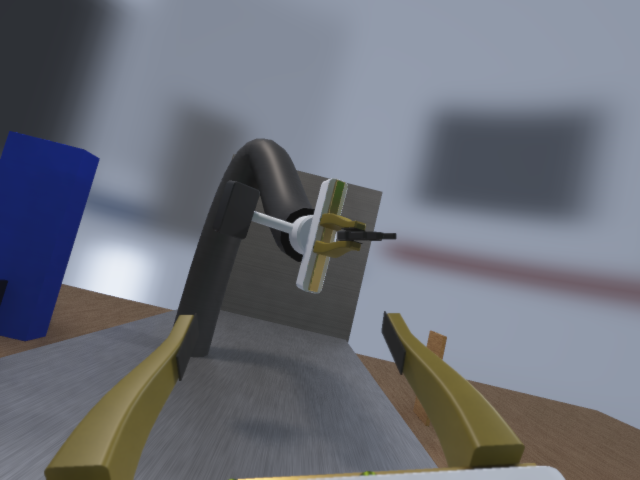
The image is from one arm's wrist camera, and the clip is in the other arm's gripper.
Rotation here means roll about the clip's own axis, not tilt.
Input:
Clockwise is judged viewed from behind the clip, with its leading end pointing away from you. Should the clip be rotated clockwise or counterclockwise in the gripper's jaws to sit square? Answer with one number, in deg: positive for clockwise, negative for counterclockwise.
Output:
-14
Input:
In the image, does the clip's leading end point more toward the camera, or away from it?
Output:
toward
